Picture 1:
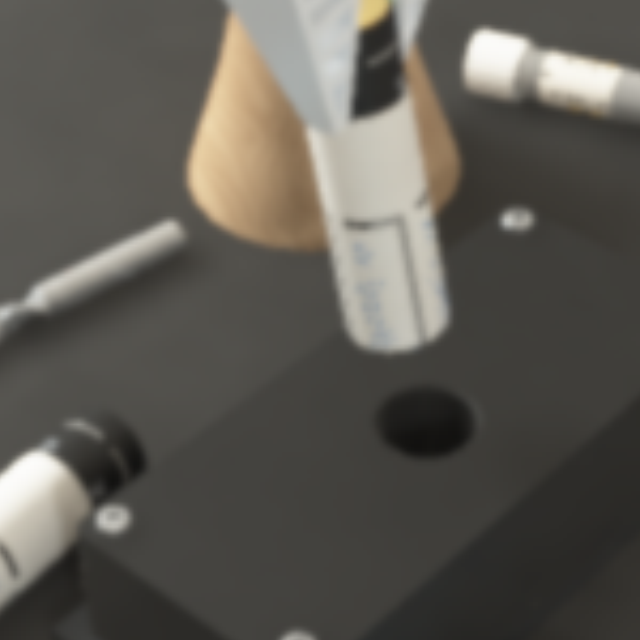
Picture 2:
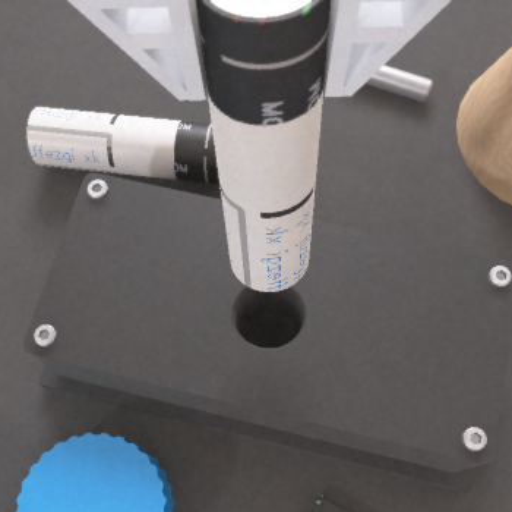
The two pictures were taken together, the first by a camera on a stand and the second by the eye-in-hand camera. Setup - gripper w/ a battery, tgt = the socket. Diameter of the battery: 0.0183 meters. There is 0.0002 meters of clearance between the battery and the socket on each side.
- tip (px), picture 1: (398, 321)
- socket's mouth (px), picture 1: (427, 421)
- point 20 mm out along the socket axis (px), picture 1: (426, 337)
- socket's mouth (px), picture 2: (269, 314)
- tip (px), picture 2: (269, 258)
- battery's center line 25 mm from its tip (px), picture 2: (267, 185)
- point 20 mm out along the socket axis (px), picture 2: (268, 284)
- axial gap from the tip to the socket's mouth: 22 mm
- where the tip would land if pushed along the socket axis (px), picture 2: (269, 293)
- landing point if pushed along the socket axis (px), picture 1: (400, 410)
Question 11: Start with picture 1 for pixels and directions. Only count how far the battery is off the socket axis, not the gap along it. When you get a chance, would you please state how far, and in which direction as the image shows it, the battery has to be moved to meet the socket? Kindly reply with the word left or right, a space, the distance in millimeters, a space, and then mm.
right 5 mm
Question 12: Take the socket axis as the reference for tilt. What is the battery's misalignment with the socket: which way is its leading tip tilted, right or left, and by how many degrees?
Right, 8 degrees
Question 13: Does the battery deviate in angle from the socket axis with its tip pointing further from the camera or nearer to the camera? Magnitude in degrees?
nearer, 3°
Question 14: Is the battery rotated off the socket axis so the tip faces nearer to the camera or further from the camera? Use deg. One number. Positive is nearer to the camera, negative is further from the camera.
+3
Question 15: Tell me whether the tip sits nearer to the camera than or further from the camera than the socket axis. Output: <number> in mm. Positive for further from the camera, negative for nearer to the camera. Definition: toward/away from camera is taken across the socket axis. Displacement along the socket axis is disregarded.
+3
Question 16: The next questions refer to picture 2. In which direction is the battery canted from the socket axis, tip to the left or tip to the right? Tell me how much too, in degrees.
right, 1°
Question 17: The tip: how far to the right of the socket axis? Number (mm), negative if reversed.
0
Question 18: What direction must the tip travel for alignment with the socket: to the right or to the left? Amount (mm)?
0 mm
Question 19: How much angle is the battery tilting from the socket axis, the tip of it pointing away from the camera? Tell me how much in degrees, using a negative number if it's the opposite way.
-9
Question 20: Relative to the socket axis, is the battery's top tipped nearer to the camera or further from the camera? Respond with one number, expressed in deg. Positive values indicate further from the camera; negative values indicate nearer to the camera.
+9
